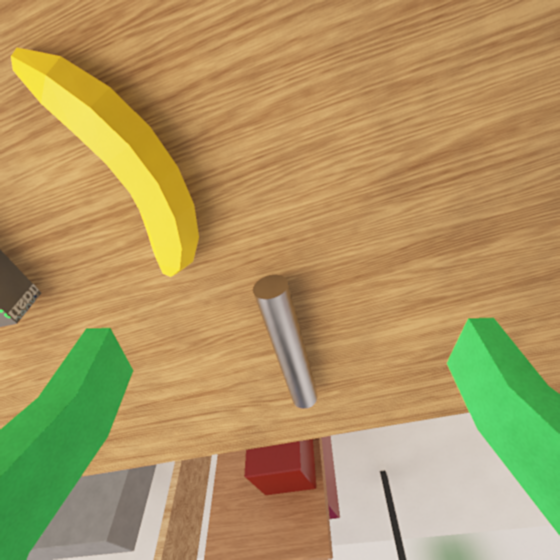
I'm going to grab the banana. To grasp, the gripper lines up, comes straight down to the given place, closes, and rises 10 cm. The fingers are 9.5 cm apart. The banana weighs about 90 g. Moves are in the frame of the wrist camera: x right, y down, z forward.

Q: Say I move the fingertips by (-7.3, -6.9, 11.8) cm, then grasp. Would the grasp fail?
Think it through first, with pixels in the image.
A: Open fingertips: (95, 203) and (243, 198)
Their height above the table: 0.9 cm
Way in: clear.
The fingers overlap it by 2.1 cm from their tips.
Width at the pads: 3.6 cm
Once gripped, the pads press on it about 5° from head-on.
Weight: about 90 g
Center of mass: (140, 180), 2.0 cm horizontally from the middle of where it's gripped
The pads can hold that.
Answer: No.

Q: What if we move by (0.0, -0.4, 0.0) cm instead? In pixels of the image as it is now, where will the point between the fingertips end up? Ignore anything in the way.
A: (288, 332)

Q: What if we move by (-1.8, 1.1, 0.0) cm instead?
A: (225, 385)

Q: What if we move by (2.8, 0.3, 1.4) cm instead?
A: (371, 346)

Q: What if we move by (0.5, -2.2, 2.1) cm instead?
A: (299, 270)

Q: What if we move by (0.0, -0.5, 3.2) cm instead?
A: (286, 317)

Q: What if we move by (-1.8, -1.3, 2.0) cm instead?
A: (235, 297)

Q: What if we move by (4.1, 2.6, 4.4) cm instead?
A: (383, 387)

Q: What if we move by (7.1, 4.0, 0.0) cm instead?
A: (538, 486)
